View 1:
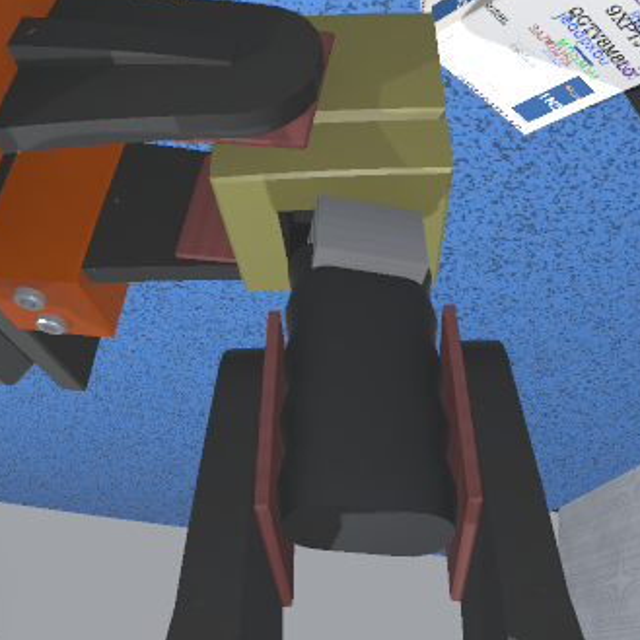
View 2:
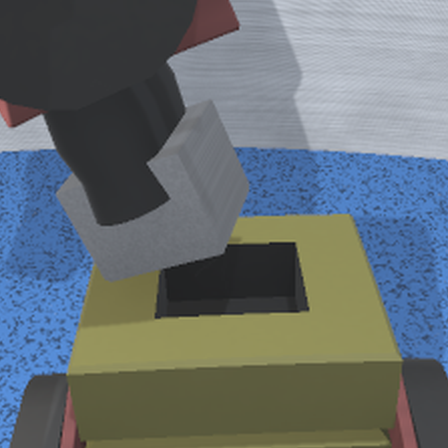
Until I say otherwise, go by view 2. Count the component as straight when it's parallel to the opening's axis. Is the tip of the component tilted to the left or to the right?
The tip is tilted to the right.
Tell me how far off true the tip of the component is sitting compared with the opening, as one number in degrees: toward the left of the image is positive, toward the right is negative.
-19.6°
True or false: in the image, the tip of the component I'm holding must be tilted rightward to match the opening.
False
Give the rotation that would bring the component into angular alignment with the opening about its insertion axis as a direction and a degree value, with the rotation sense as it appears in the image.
anticlockwise 14.3 deg
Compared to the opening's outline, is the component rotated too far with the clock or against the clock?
with
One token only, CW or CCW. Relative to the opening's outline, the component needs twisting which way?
CCW
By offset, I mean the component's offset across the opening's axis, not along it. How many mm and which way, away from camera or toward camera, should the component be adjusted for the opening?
2 mm toward the camera.
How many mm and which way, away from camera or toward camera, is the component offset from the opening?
2 mm away from the camera.
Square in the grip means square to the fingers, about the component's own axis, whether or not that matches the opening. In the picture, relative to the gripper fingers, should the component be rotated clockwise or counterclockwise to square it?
It should be rotated counterclockwise.
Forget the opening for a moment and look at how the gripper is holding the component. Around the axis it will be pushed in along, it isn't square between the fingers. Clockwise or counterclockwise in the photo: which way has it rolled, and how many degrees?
clockwise, 14.3 degrees
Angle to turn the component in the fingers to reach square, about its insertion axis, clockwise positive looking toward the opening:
-14.3°
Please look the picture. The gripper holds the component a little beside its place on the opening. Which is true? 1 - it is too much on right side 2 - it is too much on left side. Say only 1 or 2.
2
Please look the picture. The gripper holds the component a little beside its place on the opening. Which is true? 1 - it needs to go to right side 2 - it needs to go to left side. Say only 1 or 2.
1
